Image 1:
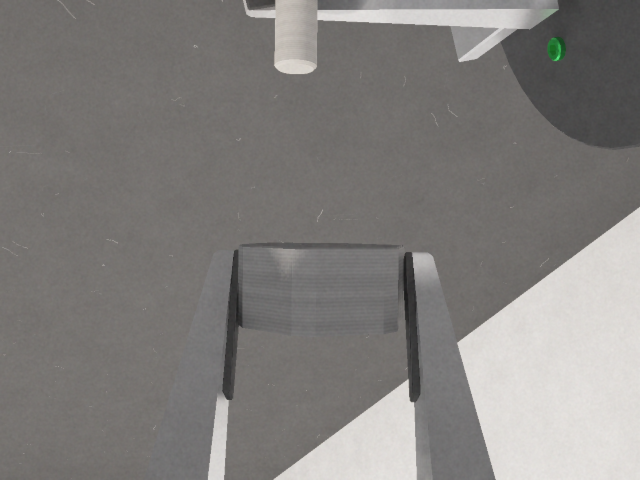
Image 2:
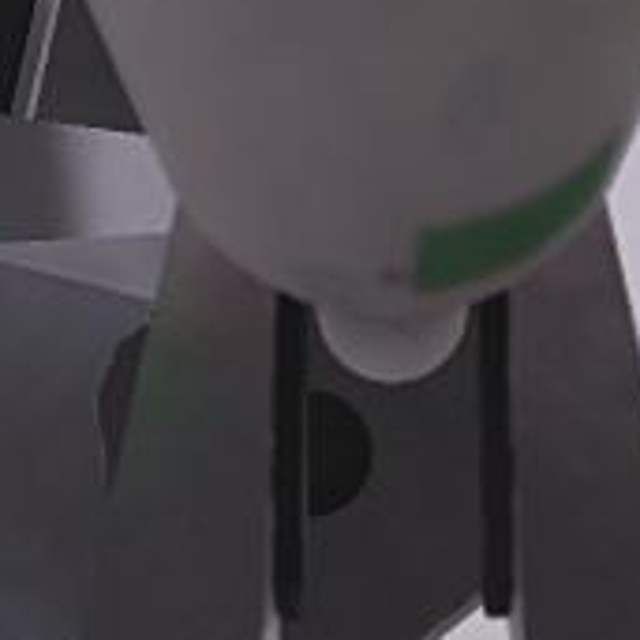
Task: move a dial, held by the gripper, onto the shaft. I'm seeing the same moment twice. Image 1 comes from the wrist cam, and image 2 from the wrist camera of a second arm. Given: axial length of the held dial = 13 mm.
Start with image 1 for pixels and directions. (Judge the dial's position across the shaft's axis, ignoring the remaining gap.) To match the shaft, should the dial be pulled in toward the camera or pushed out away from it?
Pushed out
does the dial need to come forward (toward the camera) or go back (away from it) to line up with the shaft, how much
back, 4.2 mm
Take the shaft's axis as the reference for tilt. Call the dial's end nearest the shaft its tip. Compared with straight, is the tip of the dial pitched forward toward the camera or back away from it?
The tip is pitched forward toward the camera.
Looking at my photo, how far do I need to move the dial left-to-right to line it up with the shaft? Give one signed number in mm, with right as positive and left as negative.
-5.1 mm
